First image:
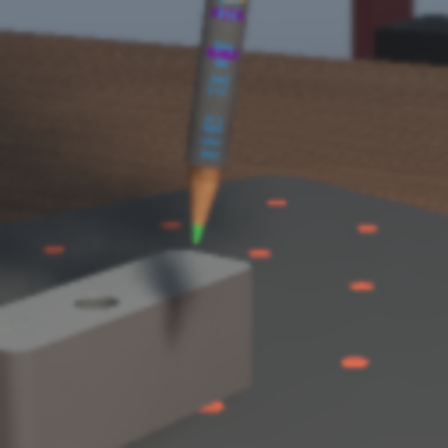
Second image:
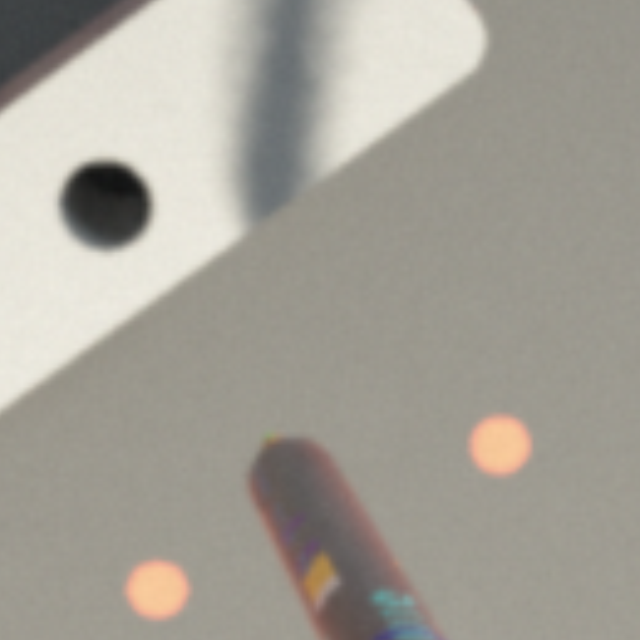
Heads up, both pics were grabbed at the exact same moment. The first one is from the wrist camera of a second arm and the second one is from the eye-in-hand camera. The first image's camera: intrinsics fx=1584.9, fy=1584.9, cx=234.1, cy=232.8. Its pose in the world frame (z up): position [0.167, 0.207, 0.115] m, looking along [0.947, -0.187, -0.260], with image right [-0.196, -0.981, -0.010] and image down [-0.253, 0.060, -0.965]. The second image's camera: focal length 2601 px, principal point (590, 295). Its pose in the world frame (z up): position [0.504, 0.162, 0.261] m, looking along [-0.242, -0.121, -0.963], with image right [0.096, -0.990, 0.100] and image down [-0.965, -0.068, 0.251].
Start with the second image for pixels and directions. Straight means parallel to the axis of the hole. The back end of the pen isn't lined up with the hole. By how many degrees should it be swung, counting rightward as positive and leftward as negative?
-9.2°
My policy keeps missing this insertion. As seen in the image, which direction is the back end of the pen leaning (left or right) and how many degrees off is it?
Right, 9.2 degrees
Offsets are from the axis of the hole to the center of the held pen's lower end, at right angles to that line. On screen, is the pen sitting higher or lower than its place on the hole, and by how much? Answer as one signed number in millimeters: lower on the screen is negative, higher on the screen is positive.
-18.1 mm
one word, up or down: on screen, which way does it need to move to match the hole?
up
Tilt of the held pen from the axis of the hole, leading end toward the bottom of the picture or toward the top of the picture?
down
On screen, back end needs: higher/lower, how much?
Lower, 2.2°
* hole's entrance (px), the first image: (95, 301)
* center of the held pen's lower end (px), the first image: (195, 243)
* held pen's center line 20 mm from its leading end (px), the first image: (210, 131)
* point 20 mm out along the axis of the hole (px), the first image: (92, 198)
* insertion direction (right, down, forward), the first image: [0.01, 0.97, 0.26]
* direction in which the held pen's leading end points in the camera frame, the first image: [-0.13, 0.98, 0.18]
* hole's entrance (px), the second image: (105, 204)
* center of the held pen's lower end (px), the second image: (269, 437)
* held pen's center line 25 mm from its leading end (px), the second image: (314, 518)
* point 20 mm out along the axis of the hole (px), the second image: (86, 256)
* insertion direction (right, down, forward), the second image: [-0.10, -0.25, 0.96]
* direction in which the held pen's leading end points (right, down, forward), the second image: [-0.26, -0.21, 0.94]
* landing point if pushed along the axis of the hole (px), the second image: (272, 389)
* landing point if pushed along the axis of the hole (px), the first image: (197, 322)
